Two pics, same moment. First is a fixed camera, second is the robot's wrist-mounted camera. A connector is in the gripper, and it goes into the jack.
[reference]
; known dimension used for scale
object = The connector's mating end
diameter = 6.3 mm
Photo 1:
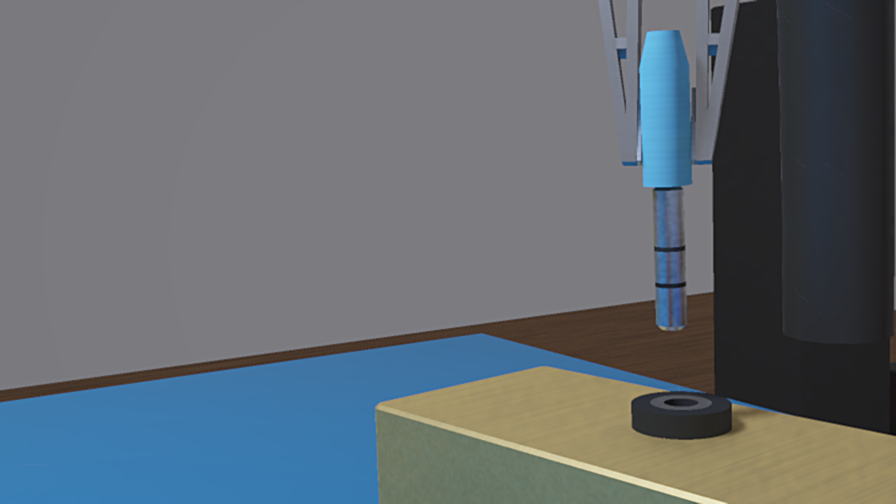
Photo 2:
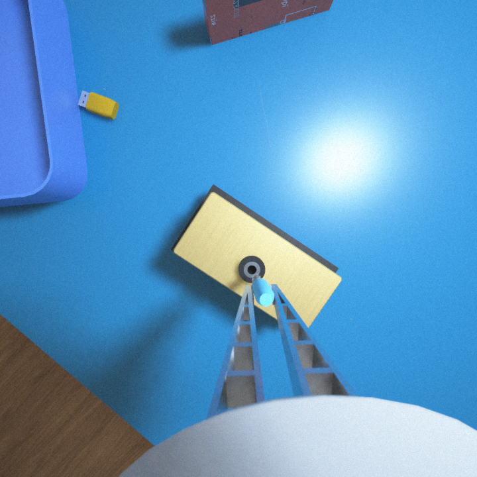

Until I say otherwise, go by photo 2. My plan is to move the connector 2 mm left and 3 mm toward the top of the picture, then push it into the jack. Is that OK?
Yes. It's already straight, so go ahead.
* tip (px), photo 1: (671, 328)
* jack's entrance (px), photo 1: (681, 402)
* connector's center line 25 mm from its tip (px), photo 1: (668, 209)
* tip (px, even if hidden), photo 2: (255, 277)
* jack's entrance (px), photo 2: (251, 269)
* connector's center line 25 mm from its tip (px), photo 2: (259, 284)
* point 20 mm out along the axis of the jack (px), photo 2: (253, 275)
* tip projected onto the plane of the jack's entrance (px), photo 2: (254, 273)
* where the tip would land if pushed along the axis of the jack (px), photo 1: (672, 398)
